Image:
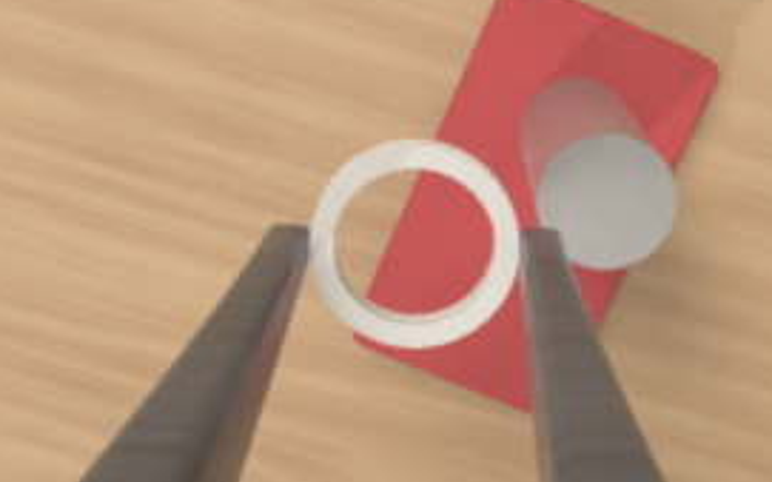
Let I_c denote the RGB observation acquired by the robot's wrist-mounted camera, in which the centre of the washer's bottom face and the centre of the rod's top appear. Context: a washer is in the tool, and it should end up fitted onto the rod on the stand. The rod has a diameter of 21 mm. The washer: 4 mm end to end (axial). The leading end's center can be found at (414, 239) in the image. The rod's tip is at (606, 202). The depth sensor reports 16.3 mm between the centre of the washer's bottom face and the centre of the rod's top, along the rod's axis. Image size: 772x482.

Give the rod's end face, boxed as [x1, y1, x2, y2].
[536, 134, 676, 269]

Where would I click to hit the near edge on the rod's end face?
(596, 135)

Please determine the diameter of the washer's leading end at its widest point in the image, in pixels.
205

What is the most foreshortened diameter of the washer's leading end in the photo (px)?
196

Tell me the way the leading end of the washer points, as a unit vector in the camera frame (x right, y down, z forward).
[-0.01, -0.21, 0.98]

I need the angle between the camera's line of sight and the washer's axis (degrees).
16.3

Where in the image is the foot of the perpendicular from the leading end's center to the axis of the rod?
(621, 234)

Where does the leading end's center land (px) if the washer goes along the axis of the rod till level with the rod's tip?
(417, 207)

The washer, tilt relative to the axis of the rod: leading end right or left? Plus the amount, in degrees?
1.0 degrees left

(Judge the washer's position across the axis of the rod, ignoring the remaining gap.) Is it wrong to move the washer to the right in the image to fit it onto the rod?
No

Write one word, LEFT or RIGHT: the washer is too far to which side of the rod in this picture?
LEFT
